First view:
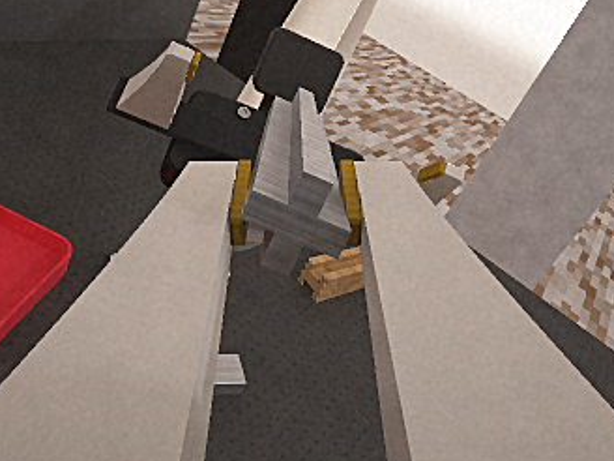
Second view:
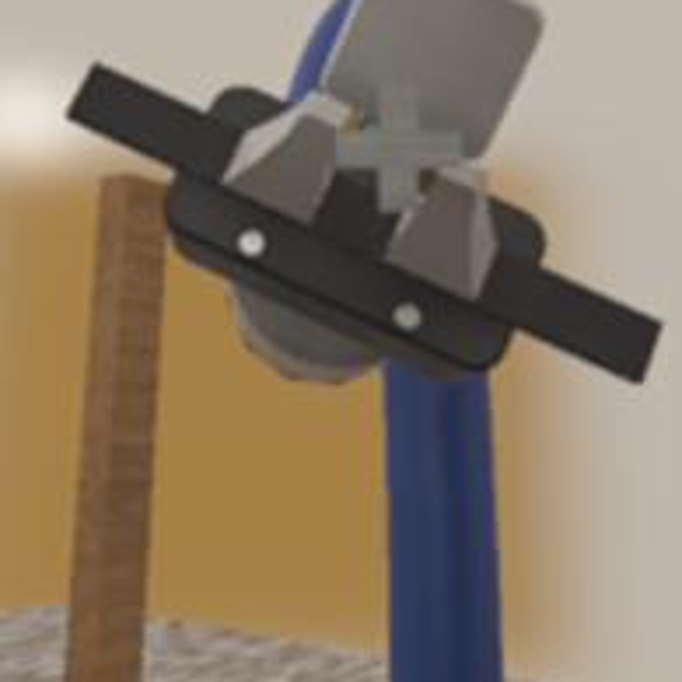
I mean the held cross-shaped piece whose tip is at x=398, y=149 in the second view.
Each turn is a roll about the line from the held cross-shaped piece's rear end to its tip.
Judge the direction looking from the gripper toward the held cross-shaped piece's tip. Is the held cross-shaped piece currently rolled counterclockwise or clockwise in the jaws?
Clockwise

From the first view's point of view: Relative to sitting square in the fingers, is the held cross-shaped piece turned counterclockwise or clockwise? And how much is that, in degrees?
24.2° clockwise

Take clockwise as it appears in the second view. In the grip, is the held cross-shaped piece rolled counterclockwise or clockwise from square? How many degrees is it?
24.2° counterclockwise

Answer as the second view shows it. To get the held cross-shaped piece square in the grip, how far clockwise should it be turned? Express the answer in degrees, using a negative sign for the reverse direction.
24.2
